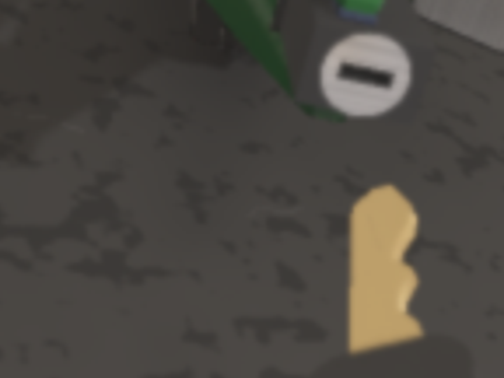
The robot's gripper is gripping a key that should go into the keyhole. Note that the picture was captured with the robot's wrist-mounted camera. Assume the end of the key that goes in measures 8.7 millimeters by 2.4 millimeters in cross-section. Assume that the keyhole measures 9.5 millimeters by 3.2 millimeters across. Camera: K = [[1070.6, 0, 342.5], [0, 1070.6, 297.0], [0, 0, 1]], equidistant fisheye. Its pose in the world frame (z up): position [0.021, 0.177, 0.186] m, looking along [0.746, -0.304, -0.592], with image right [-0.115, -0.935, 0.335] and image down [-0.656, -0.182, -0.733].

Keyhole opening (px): (365, 75)
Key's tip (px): (384, 194)
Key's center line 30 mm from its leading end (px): (386, 333)
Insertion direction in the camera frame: [-0.12, -0.57, 0.81]
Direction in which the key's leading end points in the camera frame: [0.02, -0.65, 0.76]
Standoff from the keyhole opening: 27 mm
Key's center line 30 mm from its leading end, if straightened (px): (421, 315)
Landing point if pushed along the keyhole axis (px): (358, 113)
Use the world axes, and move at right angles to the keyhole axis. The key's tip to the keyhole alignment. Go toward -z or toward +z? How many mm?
+z, 7 mm
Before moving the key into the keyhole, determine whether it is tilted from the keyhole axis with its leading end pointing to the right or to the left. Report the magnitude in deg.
Right, 9°
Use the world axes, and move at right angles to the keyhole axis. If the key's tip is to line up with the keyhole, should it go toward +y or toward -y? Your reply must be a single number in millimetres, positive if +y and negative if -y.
1
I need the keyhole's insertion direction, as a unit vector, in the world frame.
[0.99, -0.03, -0.10]
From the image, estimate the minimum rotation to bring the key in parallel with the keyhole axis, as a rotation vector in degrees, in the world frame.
[1, 8, 6]
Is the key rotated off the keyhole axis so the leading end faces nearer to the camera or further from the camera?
Nearer
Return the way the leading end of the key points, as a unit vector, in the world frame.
[0.99, -0.13, 0.03]
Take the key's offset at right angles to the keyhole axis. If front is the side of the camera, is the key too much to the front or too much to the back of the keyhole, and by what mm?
Too much to the back, 6 mm.
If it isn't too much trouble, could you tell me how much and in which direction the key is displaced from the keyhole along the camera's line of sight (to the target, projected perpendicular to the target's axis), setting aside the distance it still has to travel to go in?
6 mm away from the camera
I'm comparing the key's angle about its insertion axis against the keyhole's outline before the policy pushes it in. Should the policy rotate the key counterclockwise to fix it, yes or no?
No.
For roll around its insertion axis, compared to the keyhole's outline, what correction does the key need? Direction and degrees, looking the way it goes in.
Clockwise 35°
